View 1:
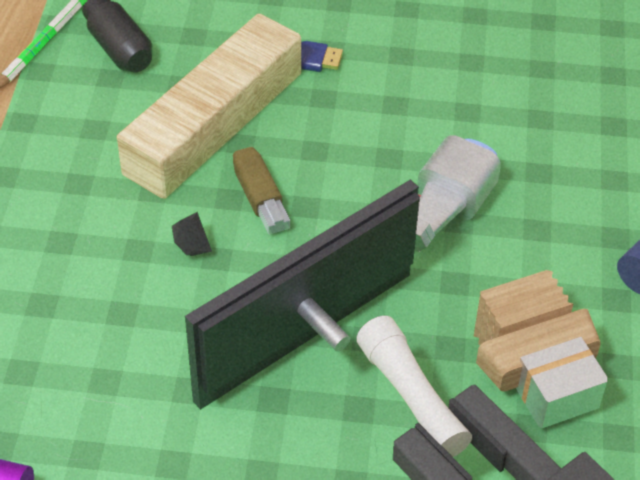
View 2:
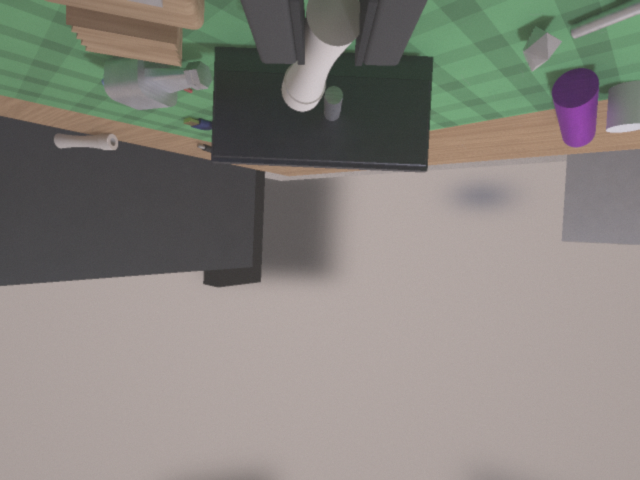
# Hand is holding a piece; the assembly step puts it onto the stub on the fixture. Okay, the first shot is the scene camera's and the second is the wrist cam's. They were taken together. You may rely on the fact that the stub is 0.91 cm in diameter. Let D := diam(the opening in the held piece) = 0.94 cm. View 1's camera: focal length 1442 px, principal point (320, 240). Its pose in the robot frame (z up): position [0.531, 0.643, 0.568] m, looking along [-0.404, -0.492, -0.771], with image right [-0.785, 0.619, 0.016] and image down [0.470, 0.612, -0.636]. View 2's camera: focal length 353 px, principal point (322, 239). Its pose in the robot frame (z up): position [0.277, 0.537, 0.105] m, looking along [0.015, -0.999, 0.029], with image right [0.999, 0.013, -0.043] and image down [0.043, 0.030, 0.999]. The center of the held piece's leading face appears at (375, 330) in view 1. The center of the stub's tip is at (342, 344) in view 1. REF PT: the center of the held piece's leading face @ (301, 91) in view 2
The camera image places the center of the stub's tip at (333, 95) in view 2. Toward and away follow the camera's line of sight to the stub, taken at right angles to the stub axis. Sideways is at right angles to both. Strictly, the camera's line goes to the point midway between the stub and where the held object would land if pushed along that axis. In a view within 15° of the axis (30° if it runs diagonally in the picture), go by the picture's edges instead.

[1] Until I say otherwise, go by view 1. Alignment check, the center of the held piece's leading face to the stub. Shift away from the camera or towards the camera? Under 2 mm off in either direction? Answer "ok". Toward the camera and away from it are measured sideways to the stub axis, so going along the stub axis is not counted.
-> Towards

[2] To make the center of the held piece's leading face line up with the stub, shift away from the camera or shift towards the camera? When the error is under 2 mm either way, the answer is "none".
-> Towards

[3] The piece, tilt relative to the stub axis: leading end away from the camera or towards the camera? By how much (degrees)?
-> 8 deg away

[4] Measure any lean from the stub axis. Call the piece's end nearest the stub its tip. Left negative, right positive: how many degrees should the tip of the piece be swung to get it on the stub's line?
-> -9°
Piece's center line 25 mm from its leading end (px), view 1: (402, 370)
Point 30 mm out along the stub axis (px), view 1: (385, 387)
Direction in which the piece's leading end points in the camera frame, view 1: [-0.46, -0.66, 0.60]
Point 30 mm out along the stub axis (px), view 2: (336, 68)
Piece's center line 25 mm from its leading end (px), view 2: (309, 72)
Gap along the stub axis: 3.6 mm
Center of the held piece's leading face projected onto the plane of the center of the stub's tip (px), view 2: (301, 94)
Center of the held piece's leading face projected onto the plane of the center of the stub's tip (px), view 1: (370, 325)
